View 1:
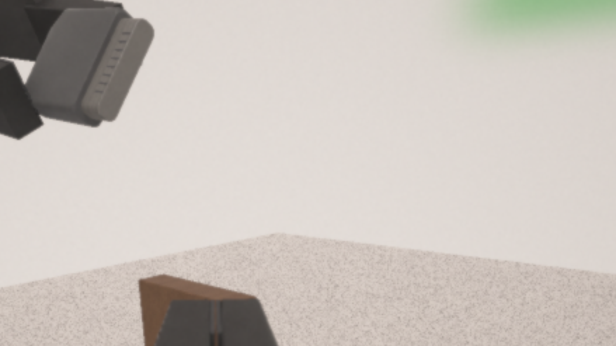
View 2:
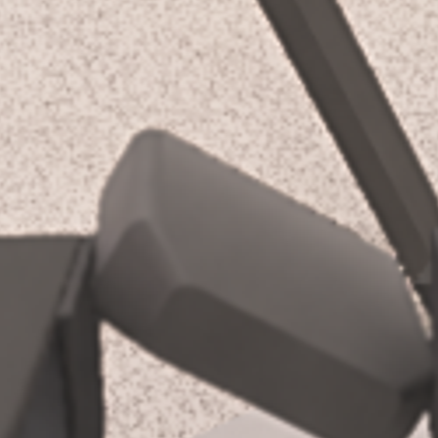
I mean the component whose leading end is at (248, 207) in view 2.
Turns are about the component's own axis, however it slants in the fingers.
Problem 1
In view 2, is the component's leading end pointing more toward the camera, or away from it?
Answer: Away

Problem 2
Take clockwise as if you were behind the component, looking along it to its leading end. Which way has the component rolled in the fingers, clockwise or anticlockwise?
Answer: Clockwise

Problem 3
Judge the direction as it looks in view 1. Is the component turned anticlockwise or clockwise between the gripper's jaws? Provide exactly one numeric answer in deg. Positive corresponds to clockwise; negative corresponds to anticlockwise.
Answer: -31

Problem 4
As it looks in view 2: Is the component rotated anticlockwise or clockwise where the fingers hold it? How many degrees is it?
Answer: 31° clockwise
